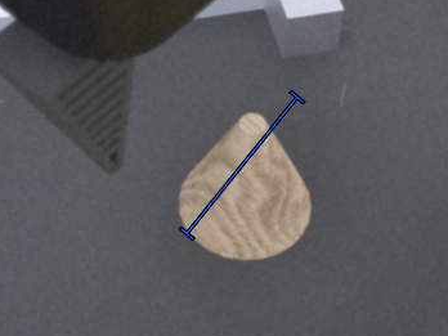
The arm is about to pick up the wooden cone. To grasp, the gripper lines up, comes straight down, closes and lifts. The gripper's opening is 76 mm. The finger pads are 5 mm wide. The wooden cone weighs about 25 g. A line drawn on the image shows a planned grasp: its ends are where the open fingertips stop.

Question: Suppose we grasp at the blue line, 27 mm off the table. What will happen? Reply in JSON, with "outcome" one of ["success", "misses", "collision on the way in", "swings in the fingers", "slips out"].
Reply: {"outcome": "success"}
